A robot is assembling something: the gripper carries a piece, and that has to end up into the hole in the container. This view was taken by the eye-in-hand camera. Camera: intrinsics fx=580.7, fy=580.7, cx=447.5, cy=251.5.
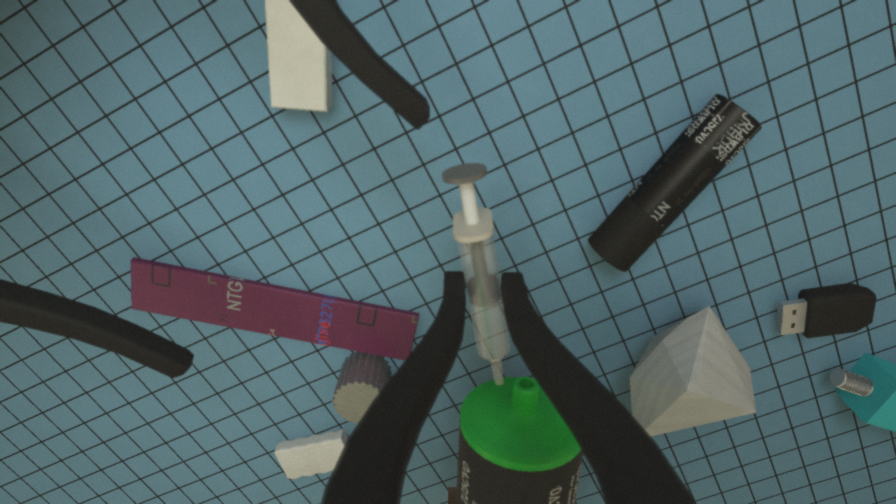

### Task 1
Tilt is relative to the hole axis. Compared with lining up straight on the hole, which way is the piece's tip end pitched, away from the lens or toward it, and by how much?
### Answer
Away from the lens, 2°
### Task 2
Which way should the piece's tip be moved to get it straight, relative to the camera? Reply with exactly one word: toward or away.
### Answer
toward
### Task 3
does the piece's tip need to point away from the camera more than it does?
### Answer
no
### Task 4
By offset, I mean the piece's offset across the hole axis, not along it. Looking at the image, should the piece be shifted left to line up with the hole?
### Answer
No
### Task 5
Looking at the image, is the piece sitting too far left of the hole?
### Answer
Yes
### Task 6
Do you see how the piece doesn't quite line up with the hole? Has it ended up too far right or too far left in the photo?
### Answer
It's ended up too far left.
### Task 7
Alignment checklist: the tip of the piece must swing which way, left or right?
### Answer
left
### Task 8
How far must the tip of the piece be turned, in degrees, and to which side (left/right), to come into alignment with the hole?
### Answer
11 degrees, left
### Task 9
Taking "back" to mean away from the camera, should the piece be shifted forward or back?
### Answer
back
